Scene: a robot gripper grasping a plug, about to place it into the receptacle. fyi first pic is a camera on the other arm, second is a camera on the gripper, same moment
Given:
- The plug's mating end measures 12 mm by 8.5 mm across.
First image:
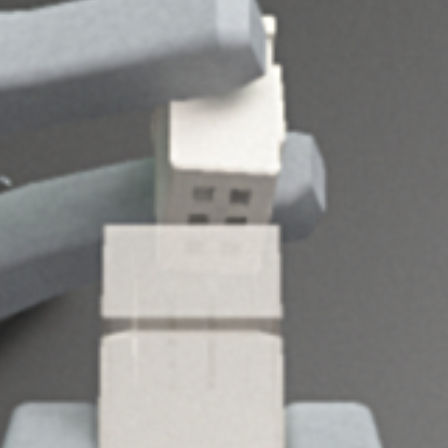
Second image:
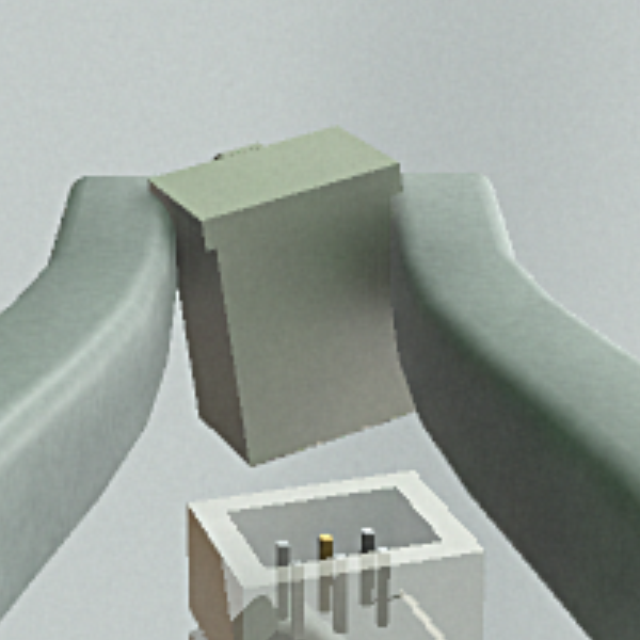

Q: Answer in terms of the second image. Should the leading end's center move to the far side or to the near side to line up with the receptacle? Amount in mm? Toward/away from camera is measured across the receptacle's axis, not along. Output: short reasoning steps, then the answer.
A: The second image: leading end at (307, 417), receptacle at (333, 526)
The first image: leading end at (216, 222), receptacle at (191, 289)
Let g be the gap along the axis, d the offset away from the second image's camera, and s the offset to the right in the second image
s ≈ -1.7 mm
In the second image it looks 7.1 mm out along the axis: 0.9 g + 0.44 d = 7.1
In the first image it looks 2.0 mm across the axis (right is positive): 0.95 d - 0.33 s = 2.0
Solving: g = 7.1 mm, d = 1.5 mm
Answer: near side, 1.5 mm
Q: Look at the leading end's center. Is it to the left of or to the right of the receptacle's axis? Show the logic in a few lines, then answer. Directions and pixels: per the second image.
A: Leading end at (307, 417), receptacle at (333, 526)
Gap along the axis ≈ 7.2 mm
Pushed straight in, it lands at (307, 515)
Its miss has a component of 26.2 px left
Scale that way ≈ 15.02 px/mm
Offset = 26.2 / 15.02 = 1.7 mm
Answer: left
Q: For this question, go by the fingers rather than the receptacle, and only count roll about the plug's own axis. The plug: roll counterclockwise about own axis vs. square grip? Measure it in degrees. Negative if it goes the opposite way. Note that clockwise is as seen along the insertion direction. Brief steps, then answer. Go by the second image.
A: Across its leading end, its midline runs from (224, 445) to (388, 390)
Square in the fingers, that would run from (217, 428) to (397, 406)
So it's rolled about 24° counterclockwise
Answer: 24
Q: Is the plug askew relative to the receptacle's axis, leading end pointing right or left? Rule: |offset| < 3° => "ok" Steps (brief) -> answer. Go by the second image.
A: Leading end at (307, 417)
10 mm back along its center line: (287, 279)
If it were straight, that would be at (307, 274)
The difference has a component of 20.0 px left
At about 15.54 px/mm, that's 20.0 / 15.54 = 1.3 mm
Its back end leans asin(1.3 / 10) = 7° that way, so its leading end points right
Answer: right
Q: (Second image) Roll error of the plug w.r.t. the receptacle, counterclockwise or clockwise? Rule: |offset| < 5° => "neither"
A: counterclockwise
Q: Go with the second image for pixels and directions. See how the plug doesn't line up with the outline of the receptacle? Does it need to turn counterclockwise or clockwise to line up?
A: clockwise
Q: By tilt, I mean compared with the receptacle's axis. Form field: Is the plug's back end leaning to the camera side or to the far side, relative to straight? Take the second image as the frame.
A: The back end leans 4° to the camera side.
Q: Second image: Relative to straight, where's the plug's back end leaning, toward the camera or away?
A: It's leaning toward the camera.
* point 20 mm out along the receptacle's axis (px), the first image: (191, 88)
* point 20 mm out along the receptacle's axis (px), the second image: (335, 240)
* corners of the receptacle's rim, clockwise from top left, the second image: (225, 511), (396, 486), (443, 541), (265, 569)
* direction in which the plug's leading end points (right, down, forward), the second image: [0.12, 0.92, 0.38]
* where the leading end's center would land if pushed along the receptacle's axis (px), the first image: (217, 297)
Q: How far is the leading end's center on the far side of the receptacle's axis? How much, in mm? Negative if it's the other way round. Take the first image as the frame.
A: 1.2
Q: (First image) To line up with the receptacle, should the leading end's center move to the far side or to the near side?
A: near side
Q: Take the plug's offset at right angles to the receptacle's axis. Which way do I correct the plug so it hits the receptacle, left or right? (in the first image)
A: left
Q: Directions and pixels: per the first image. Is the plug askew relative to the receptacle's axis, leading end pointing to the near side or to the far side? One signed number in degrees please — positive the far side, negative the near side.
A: -8
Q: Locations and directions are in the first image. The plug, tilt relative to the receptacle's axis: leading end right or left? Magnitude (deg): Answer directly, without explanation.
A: right, 1°
